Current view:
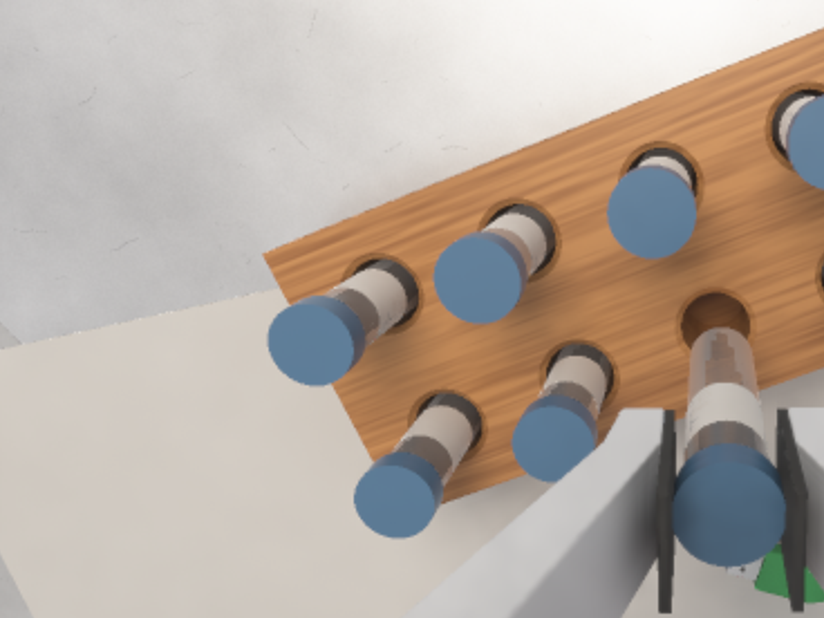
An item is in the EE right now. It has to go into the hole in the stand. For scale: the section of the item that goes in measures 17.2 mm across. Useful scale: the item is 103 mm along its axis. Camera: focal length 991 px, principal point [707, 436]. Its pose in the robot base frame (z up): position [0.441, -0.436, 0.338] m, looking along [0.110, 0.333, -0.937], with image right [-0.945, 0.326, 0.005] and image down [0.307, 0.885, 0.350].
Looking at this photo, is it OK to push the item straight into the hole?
Yes. It's lined up and straight, so slide it straight in.
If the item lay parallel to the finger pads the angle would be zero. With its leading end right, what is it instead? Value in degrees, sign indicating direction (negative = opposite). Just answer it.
0
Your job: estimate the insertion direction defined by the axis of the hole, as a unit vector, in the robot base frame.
[0.00, 0.00, -1.00]
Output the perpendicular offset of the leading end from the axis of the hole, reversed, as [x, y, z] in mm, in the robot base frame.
[0.7, -1.7, 0.0]
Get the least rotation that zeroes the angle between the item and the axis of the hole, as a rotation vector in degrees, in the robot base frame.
[0, 0, 0]
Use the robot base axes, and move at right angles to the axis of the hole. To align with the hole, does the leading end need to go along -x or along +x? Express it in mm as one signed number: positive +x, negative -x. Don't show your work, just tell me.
+0.7
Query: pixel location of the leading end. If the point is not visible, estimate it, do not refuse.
[721, 357]
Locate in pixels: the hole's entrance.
[715, 328]
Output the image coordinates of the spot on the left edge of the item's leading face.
[693, 357]
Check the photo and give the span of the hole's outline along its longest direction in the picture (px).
70 px
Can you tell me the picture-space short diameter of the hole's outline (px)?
67 px
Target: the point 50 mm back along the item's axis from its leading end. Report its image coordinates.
[724, 417]
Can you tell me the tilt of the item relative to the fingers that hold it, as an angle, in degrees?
0 degrees
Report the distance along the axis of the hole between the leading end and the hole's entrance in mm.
Hard to tell when looking along the axis: roughly 0 to 31 mm. A look from the side would help.
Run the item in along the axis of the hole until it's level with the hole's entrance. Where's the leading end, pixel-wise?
[719, 332]
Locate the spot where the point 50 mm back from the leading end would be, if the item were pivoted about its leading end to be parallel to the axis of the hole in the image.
[725, 417]
